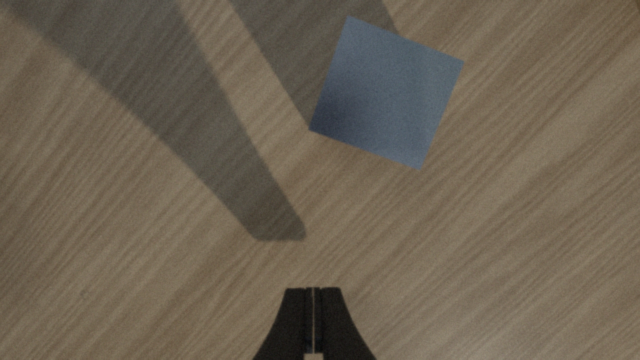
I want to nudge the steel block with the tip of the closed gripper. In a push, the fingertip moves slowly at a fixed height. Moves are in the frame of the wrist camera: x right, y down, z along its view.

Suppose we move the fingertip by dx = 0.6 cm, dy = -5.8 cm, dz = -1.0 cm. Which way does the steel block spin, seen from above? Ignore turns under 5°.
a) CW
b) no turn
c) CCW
a

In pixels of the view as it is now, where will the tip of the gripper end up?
[332, 96]

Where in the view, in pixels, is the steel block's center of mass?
[373, 100]
